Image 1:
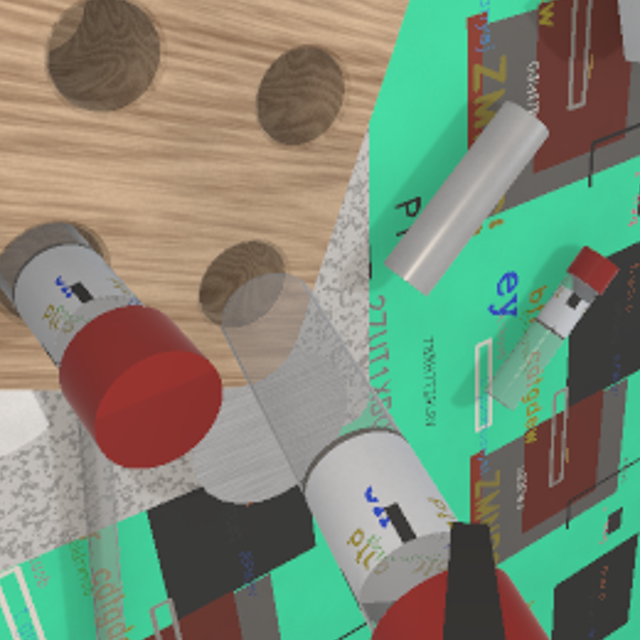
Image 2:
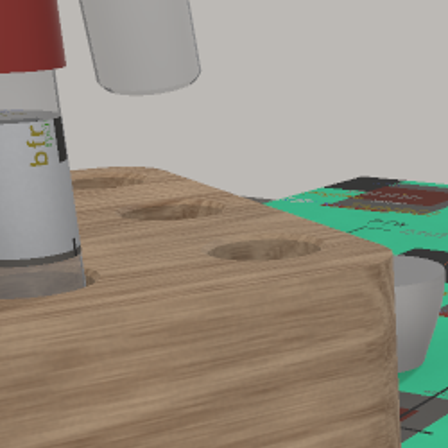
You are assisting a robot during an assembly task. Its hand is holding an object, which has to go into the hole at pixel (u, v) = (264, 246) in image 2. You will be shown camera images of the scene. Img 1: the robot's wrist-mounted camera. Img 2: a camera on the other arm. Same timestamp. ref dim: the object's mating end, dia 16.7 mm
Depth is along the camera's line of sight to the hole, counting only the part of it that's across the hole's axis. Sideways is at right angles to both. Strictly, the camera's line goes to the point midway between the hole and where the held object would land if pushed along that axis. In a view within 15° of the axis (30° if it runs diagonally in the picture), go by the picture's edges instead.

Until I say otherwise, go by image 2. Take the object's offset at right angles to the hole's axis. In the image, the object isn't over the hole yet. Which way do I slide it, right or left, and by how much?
Right, 16 mm
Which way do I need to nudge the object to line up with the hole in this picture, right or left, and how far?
Right, 16 mm
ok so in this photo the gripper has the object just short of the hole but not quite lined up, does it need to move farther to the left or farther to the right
farther to the right
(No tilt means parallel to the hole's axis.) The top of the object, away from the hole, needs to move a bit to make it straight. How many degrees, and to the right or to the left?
4° to the right
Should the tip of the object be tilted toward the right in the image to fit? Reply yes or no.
no
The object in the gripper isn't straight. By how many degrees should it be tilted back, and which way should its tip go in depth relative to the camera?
11°, tip toward the camera
